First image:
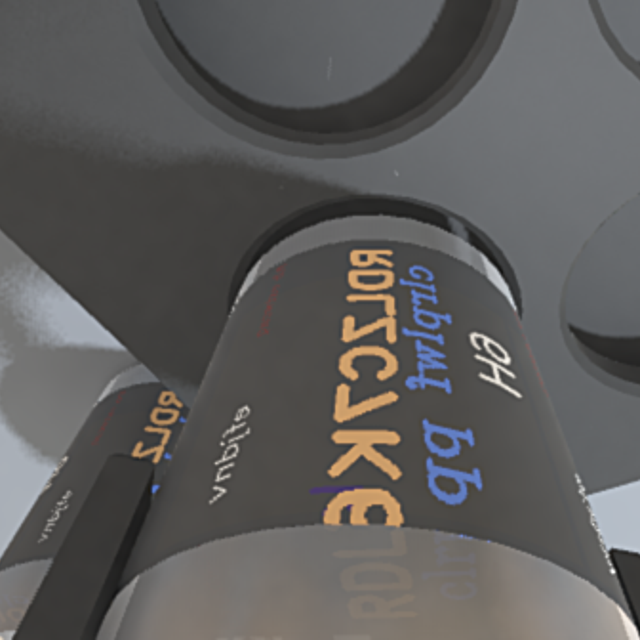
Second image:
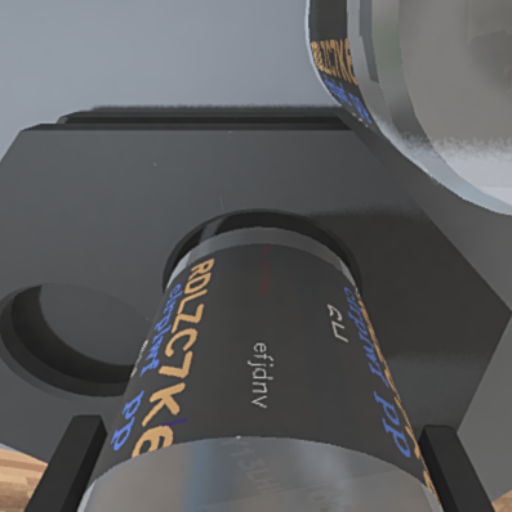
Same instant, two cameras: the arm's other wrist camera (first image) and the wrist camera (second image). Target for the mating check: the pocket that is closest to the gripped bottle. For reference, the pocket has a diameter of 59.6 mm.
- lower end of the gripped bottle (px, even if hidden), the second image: [261, 303]
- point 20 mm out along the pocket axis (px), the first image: [372, 402]
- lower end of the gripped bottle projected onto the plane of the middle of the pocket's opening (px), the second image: [261, 298]
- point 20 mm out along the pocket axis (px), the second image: [260, 349]
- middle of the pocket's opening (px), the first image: [373, 323]
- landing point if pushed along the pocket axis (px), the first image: [374, 321]
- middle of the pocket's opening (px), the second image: [261, 296]

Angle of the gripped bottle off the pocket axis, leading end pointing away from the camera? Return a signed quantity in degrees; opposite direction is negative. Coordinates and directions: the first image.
0
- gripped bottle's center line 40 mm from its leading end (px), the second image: [260, 447]
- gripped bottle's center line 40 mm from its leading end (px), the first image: [370, 542]
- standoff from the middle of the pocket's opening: 0.0026 m
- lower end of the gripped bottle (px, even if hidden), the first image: [374, 329]
